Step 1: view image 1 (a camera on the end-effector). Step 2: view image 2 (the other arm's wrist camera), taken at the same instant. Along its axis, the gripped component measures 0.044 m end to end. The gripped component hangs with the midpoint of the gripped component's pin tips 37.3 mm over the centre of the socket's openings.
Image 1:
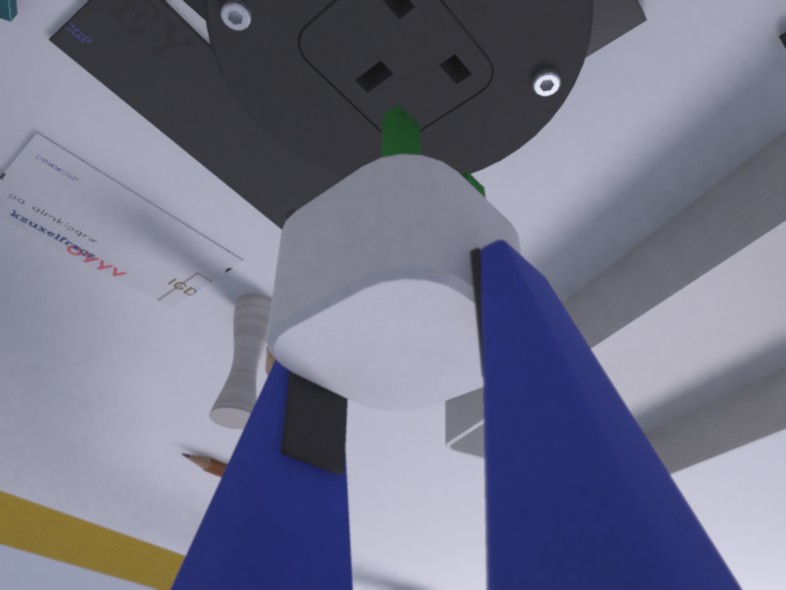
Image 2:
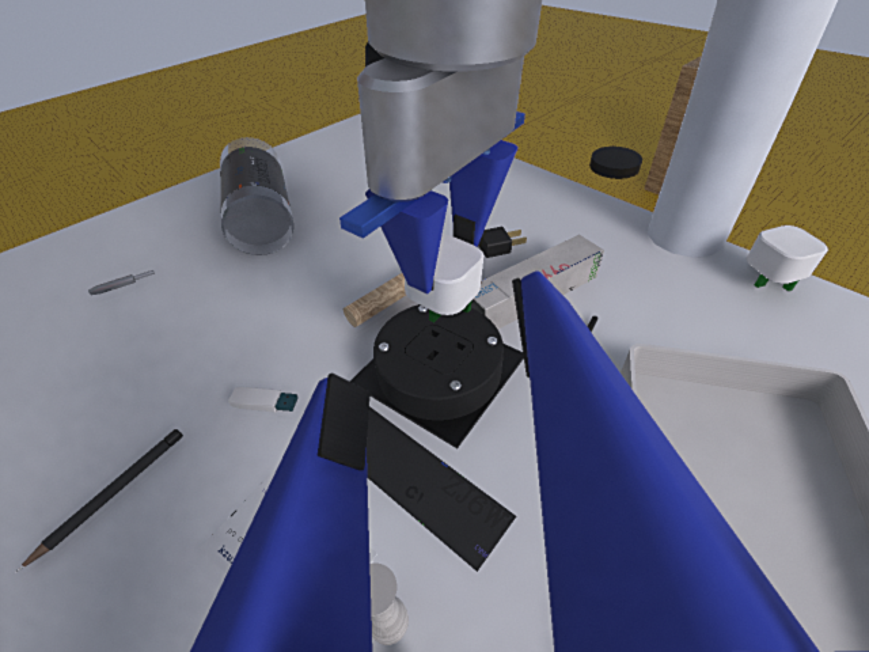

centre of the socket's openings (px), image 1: [396, 60]
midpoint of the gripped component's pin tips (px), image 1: [400, 174]
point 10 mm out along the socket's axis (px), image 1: [394, 84]
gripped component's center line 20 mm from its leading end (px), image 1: [401, 248]
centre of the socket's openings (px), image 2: [439, 348]
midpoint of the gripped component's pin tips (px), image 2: [441, 311]
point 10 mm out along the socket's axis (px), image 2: [438, 338]
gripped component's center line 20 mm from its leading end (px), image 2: [442, 287]
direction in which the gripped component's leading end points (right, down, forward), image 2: [0.00, 0.69, 0.72]
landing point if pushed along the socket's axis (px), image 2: [443, 350]
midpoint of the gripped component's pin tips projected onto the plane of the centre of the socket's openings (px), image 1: [406, 70]
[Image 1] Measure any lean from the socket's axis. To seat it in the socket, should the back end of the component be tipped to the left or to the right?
left
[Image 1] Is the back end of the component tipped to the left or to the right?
right
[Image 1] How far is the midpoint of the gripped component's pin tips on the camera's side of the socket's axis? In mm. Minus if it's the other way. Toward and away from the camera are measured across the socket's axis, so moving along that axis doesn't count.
-2.7
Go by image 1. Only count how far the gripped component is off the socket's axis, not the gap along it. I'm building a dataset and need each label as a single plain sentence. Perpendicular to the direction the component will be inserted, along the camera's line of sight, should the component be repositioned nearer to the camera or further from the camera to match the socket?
It should be repositioned nearer to the camera.
